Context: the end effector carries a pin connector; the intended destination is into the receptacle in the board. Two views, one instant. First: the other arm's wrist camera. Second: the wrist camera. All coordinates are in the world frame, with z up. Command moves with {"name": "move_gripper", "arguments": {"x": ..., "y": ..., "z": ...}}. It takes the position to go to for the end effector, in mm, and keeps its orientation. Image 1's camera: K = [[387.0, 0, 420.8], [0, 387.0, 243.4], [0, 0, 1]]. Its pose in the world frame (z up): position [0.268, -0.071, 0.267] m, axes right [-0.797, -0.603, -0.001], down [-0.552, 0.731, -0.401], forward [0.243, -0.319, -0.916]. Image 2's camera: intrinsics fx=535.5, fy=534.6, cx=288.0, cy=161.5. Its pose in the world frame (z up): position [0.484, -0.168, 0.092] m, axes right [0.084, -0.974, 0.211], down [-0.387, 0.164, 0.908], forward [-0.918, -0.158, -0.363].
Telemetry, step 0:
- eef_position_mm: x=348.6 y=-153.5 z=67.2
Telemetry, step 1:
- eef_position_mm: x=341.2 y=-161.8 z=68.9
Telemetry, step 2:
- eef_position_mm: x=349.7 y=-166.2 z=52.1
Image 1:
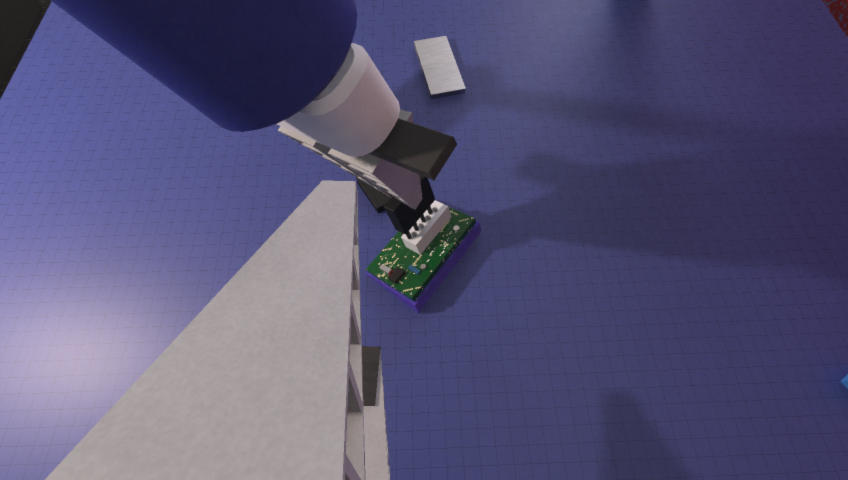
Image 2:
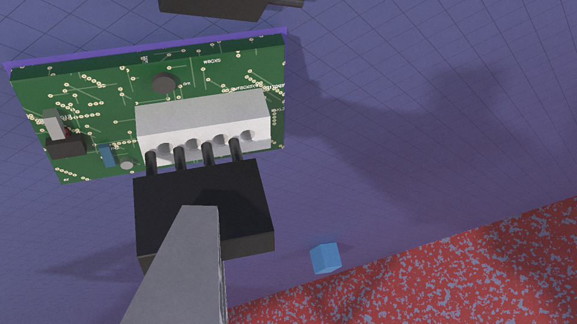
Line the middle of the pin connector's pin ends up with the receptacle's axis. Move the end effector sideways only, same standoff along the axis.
{"name": "move_gripper", "arguments": {"x": 349.5, "y": -170.7, "z": 52.2}}
